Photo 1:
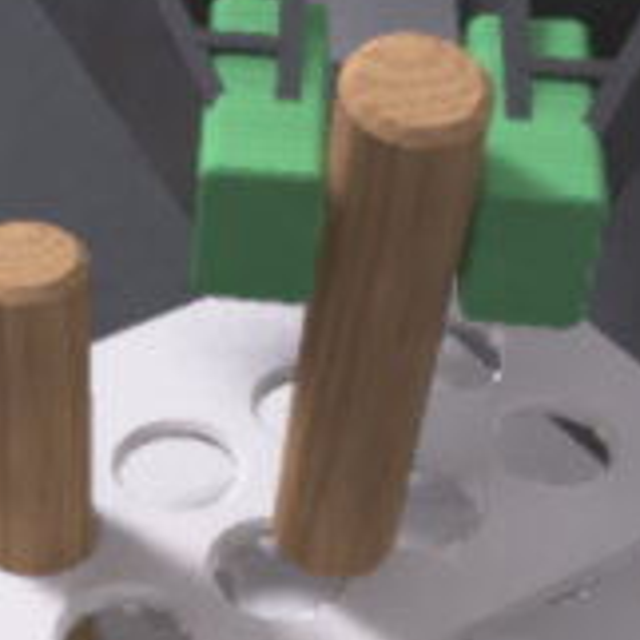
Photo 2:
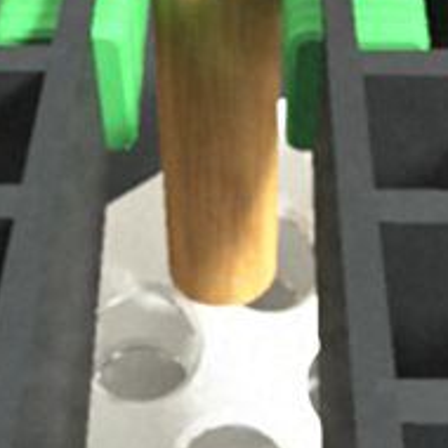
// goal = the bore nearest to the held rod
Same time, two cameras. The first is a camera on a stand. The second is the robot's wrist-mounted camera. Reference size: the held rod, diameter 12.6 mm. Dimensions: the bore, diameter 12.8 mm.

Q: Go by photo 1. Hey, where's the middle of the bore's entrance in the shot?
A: (277, 566)

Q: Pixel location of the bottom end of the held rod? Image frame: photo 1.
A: (333, 531)

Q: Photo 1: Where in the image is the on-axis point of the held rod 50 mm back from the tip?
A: (393, 216)

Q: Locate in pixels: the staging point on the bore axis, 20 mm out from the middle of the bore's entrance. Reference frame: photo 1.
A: (283, 415)

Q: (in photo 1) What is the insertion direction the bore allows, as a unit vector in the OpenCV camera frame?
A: [0.02, 0.83, 0.55]

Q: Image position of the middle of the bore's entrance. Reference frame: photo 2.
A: (267, 258)

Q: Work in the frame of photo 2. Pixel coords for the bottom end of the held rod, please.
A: (222, 268)

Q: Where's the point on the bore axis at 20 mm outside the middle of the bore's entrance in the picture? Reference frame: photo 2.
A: (281, 179)

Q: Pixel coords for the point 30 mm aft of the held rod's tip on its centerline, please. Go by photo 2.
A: (218, 83)

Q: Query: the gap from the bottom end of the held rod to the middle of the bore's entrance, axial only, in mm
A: 2.6 mm

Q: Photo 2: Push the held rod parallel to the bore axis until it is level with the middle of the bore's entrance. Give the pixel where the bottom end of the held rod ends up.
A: (221, 277)

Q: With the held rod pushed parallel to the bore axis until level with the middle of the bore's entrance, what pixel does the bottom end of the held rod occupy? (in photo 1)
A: (331, 550)

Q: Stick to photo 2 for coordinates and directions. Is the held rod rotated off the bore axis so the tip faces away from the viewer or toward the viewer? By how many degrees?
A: toward, 13.3 degrees

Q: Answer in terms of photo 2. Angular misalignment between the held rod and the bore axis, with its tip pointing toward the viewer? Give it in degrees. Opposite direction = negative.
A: 13.3

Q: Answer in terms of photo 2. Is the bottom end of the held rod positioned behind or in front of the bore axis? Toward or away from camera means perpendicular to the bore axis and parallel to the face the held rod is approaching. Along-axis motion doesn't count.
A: in front

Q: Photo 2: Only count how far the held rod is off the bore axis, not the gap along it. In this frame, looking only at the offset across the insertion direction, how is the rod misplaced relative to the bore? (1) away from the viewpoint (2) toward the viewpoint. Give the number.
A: 2
